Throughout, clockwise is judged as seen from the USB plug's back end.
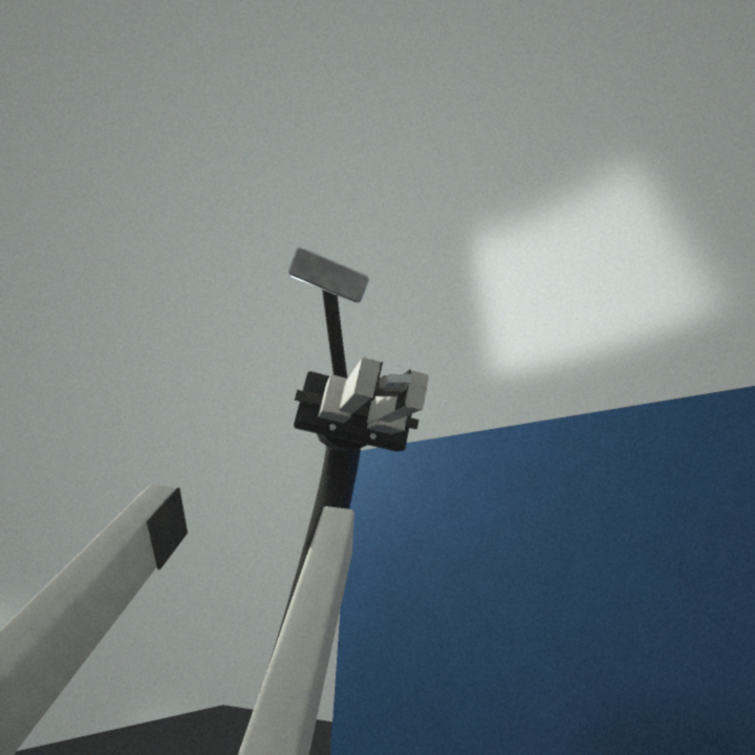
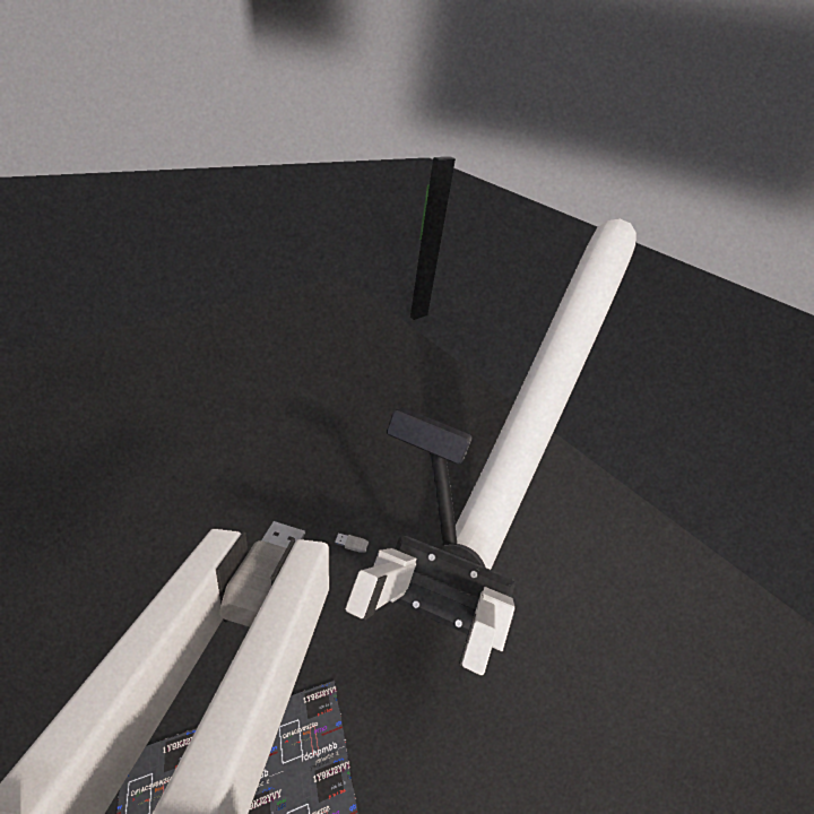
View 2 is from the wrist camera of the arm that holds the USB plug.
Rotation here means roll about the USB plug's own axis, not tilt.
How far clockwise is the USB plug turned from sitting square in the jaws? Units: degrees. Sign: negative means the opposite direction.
13

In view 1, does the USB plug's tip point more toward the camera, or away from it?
toward

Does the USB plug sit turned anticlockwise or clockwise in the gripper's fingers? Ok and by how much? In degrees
clockwise, 13°
